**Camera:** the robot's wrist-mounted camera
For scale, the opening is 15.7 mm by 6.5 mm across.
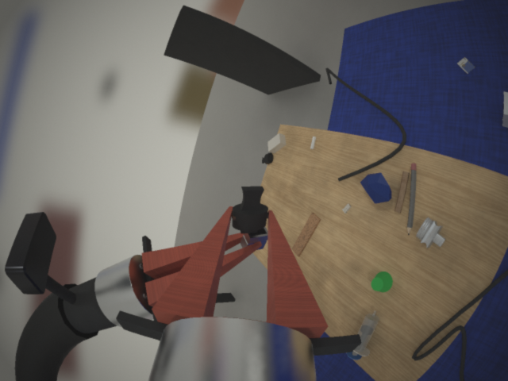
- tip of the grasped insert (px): [248, 231]
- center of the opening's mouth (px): [257, 231]
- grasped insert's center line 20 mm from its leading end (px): [250, 212]
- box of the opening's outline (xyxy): [249, 228, 266, 235]
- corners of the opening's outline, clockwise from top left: [249, 230], [263, 228], [266, 233], [251, 235]
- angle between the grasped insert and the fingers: 90°
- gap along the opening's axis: 2.9 mm
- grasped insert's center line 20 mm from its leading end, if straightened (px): [254, 215]
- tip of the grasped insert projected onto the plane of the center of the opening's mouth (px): [247, 233]
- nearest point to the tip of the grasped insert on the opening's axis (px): [258, 229]

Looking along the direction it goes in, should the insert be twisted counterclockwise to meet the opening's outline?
Yes.

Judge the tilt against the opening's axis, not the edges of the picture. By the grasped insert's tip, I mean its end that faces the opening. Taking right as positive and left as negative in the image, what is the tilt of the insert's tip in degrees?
13°

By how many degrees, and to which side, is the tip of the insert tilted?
13° to the right

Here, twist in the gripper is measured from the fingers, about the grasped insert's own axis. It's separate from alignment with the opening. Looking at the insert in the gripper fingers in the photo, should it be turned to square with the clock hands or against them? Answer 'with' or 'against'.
with

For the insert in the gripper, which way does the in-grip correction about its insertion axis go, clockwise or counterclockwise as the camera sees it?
clockwise

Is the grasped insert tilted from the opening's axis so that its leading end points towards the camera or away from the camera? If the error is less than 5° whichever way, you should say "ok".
towards

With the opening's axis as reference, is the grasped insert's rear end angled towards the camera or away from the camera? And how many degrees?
7° away

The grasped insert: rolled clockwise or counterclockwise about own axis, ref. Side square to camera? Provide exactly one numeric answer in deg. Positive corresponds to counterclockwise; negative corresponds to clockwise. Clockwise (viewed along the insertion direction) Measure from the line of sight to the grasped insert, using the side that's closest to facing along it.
+16

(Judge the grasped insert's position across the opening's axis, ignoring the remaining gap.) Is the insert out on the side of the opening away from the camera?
No

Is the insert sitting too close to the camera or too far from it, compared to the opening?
Too close
